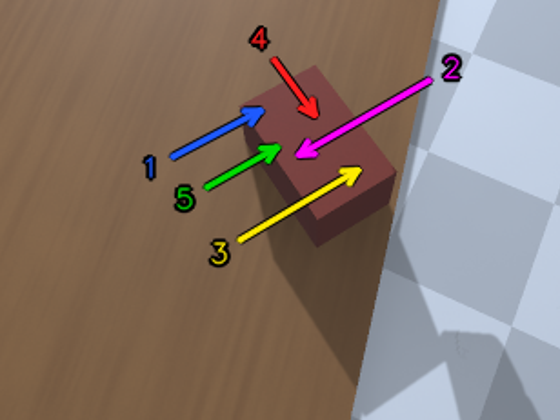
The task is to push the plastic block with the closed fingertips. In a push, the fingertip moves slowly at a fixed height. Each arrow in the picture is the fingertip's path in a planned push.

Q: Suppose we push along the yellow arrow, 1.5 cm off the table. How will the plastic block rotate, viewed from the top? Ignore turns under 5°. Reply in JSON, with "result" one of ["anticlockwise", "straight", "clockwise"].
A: {"result": "anticlockwise"}
